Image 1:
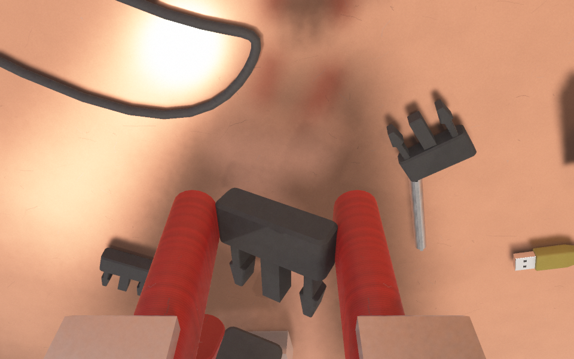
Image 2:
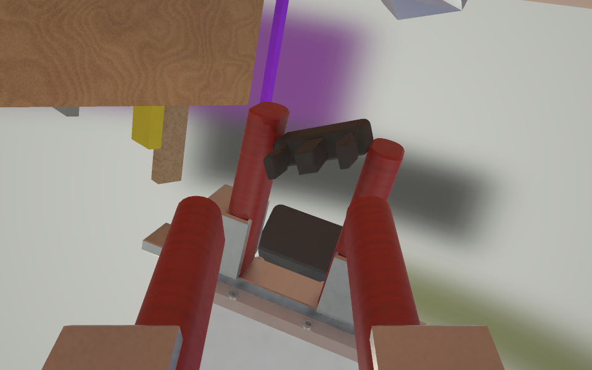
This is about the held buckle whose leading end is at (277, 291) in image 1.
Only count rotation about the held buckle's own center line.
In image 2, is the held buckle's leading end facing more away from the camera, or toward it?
Toward
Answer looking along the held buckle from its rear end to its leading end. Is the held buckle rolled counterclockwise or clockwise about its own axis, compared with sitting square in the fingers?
Clockwise
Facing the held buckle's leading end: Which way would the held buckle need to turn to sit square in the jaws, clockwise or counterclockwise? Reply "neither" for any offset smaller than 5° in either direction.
Clockwise
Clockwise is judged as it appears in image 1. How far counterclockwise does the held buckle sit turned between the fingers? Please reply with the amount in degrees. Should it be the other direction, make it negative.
-28.3
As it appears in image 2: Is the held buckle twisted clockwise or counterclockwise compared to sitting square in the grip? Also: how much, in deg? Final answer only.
28.3° counterclockwise
